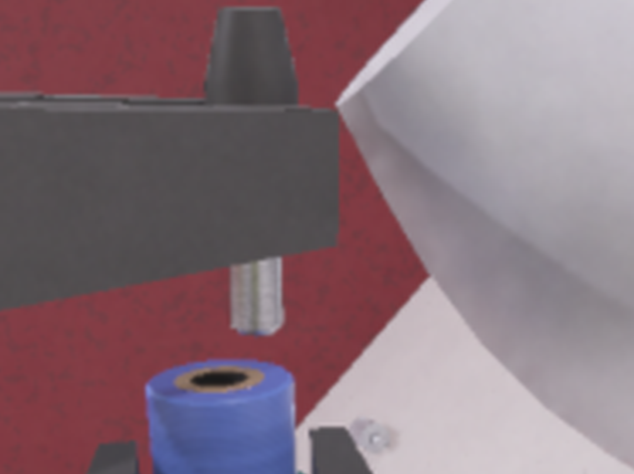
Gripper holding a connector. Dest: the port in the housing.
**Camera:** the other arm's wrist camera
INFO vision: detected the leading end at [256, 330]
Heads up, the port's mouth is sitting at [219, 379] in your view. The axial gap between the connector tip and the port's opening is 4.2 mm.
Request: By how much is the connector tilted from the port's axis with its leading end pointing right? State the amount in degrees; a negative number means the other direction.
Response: -2

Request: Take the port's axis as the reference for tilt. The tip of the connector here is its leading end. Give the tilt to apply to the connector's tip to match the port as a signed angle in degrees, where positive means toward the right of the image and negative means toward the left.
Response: +2°
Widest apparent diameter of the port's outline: 59 px
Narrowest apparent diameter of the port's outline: 17 px
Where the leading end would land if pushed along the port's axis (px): [258, 369]
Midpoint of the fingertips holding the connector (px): [293, 170]
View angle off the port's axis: 73°
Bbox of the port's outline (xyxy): [190, 370, 248, 388]
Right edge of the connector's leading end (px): [274, 330]

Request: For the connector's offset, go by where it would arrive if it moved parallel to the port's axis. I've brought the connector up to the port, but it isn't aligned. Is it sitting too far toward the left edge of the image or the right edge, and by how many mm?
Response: The right edge, 4.1 mm
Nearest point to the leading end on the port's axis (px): [216, 340]

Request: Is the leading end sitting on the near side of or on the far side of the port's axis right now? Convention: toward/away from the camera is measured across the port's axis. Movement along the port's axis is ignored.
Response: Far side
